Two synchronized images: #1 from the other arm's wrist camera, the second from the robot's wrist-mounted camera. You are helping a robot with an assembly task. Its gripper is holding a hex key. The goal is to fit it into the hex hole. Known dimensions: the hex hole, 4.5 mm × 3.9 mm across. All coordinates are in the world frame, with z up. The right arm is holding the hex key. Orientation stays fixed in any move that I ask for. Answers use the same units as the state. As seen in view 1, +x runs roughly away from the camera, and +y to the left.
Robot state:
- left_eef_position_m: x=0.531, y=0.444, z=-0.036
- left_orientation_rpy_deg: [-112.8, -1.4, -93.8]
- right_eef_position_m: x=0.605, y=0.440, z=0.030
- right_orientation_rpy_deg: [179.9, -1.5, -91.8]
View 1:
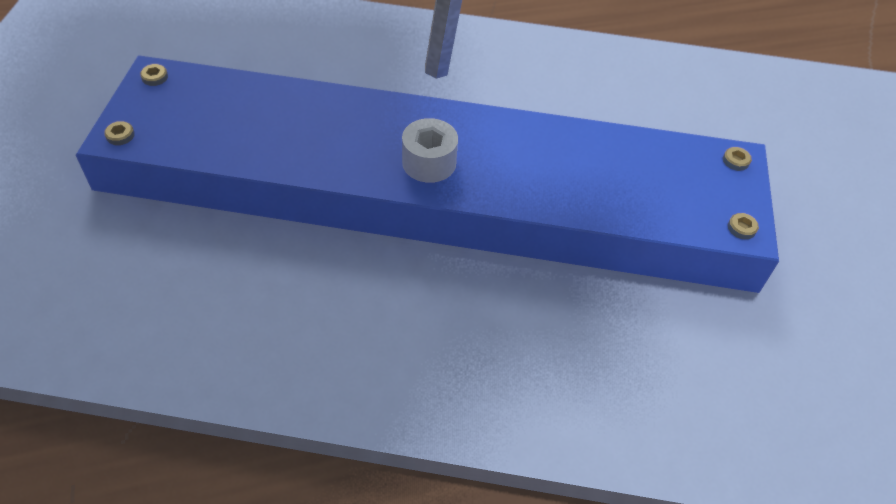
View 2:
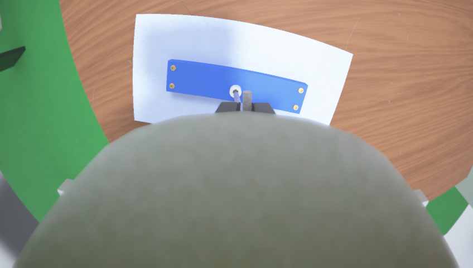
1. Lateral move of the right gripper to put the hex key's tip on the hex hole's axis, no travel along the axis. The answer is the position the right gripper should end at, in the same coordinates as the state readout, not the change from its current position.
x=0.603, y=0.441, z=0.030
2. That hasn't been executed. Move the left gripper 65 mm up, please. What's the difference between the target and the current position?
x=0.000, y=0.000, z=0.065
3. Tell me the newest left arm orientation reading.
[-112.8, -1.4, -93.8]
